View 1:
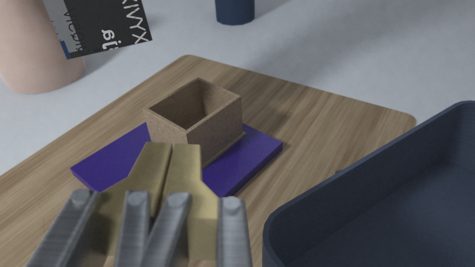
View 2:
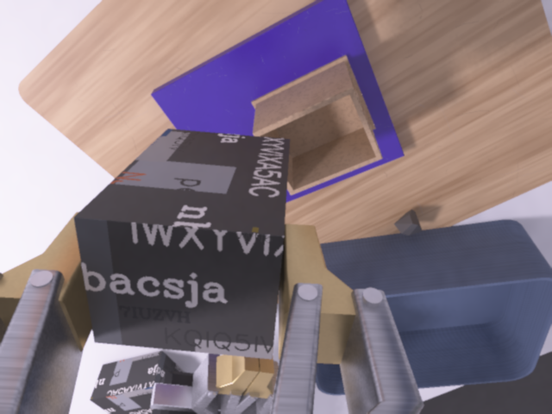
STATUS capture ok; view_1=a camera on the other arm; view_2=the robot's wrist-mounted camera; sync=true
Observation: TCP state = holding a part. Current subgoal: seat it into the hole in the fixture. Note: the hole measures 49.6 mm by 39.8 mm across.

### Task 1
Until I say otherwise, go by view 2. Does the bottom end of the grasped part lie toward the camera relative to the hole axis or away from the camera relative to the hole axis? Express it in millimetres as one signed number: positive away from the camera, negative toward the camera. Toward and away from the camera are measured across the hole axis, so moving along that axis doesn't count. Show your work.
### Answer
View 2: tip at [227, 178], hole at [319, 146]
View 1: tip at [111, 43], hole at [192, 102]
Let g be the gap along the axis, d the offset away from view 2's camera, and s the offset to the right in view 2
s ≈ -42.5 mm
In view 2 it looks 7.4 mm out along the axis: 0.51 g + 0.84 d + 0.16 s = 7.4
In view 1 it looks 43.3 mm out along the axis: 0.83 g - 0.55 d + 0.11 s = 43.3
Solving: g = 49.2 mm, d = -13.0 mm
Answer: -13.0

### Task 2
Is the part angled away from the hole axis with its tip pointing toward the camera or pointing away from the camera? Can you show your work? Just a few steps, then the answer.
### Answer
If it were straight, the part would be seen about 36° from end-on
It's seen about 24° from end-on
Its tail end leans 36 - 24 = 12° toward the camera, so its tip points away from the camera
Answer: Away

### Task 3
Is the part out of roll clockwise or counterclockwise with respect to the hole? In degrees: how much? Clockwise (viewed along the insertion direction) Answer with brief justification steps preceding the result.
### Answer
Across its tip, its midline runs from [169, 173] to [286, 184]
Matched to the hole, that would run from [179, 201] to [279, 154]
So it's rolled about 31° clockwise
Answer: Clockwise, 31°

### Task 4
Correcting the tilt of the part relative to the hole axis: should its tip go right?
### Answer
No

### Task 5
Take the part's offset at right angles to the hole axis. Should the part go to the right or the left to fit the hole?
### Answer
It should go to the right.
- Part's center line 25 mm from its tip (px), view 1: [97, 1]
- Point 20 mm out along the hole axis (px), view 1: [189, 78]
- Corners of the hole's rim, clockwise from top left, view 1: [148, 108], [197, 79], [235, 96], [186, 130]
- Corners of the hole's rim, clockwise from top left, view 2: [260, 135], [349, 94], [376, 156], [293, 190]
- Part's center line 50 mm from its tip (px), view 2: [202, 240]
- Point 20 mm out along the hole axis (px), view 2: [322, 167]
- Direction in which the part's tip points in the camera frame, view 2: [0.05, -0.44, 0.90]
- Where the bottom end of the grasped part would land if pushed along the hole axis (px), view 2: [237, 123]
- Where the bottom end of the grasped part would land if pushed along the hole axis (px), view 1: [130, 107]
